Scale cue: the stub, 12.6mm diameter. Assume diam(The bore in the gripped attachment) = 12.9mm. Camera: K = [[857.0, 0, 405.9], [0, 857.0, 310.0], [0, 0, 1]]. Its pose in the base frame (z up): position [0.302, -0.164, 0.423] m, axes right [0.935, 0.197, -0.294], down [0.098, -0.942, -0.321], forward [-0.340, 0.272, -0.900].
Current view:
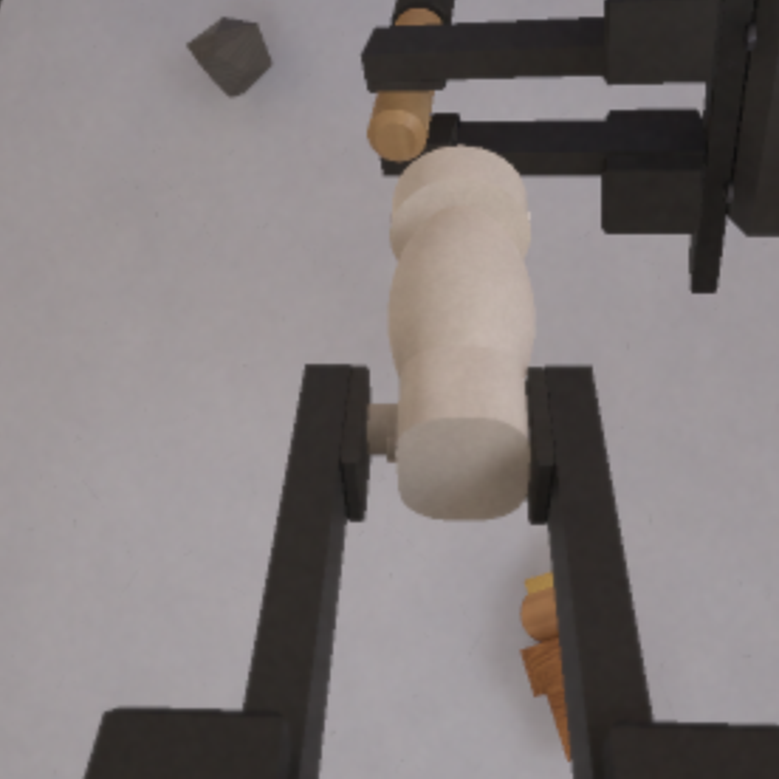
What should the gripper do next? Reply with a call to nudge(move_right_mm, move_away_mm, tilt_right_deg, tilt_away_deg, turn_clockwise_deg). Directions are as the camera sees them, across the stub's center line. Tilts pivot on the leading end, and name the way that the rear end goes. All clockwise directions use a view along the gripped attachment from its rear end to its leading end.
nudge(-14.2, 4.5, -4, 2, 0)
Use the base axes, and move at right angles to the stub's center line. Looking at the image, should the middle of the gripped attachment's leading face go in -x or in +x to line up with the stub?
-x
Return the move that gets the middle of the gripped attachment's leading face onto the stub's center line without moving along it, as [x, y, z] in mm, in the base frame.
[-14.6, -3.0, 1.3]
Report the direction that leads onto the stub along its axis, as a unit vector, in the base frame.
[-0.21, 0.86, -0.47]
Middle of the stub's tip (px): [395, 141]
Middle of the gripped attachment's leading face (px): [459, 203]
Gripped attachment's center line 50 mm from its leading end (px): [462, 405]
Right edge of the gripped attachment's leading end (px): [525, 211]
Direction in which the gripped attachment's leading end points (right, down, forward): [0.04, -0.66, 0.75]
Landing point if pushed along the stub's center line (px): [466, 133]
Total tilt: 4°
